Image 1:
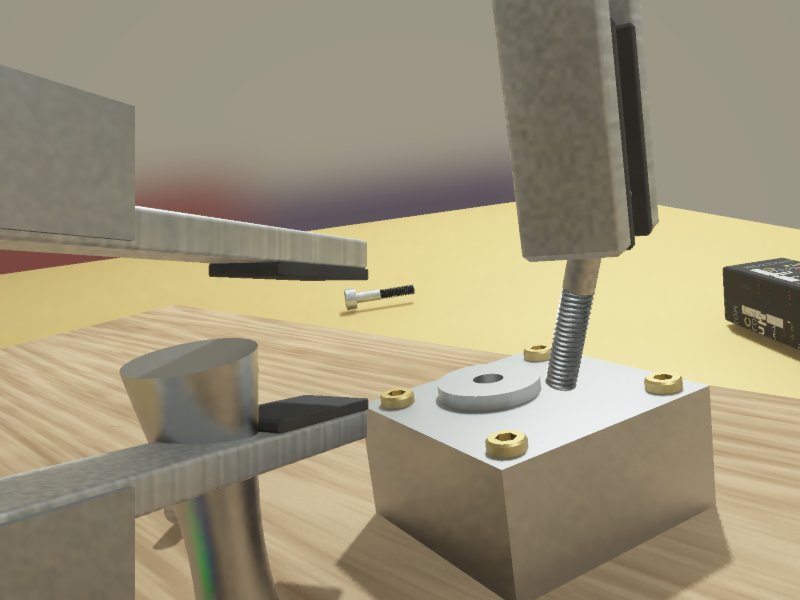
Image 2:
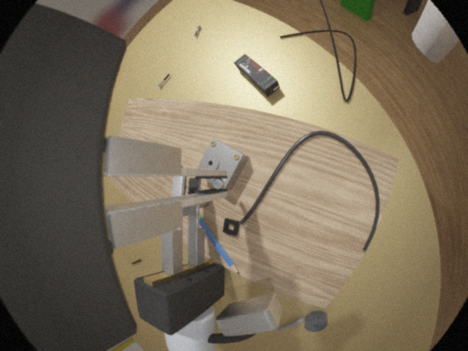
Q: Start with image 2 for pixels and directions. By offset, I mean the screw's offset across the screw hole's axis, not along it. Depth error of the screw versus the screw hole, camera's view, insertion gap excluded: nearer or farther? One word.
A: nearer
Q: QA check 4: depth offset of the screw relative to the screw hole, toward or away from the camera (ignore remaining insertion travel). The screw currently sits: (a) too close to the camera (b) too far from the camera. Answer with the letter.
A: a
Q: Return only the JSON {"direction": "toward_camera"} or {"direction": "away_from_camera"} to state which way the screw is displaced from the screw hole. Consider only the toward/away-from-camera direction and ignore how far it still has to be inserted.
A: {"direction": "toward_camera"}
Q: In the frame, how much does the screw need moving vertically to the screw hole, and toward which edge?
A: 19 mm, toward the top edge
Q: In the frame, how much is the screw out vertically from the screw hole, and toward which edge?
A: 19 mm, toward the bottom edge
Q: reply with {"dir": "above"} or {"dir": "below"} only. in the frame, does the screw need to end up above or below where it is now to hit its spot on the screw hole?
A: {"dir": "above"}
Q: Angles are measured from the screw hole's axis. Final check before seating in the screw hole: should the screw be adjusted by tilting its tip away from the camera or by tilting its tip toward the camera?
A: It should be adjusted by tilting its tip 16° toward the camera.
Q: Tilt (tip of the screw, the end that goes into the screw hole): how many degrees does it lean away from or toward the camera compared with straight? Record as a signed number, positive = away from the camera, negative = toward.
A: 16°
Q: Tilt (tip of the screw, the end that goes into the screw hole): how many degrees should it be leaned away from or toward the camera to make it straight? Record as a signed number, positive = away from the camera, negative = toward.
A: -16°
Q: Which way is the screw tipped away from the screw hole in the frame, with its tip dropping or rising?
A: rising
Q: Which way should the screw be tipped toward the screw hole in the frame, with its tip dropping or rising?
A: dropping
